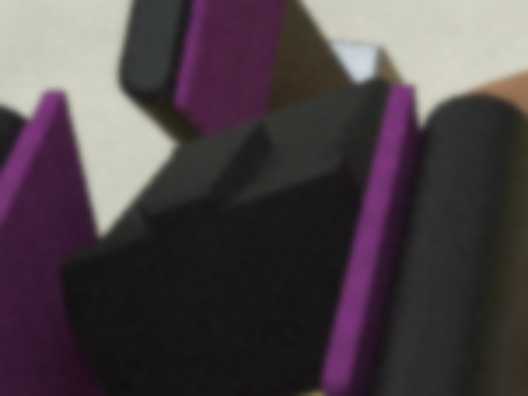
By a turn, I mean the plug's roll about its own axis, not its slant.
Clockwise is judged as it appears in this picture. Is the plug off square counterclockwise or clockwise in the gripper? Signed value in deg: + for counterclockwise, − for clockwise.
19
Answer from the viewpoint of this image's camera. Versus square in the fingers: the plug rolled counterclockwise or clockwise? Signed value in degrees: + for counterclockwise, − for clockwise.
19
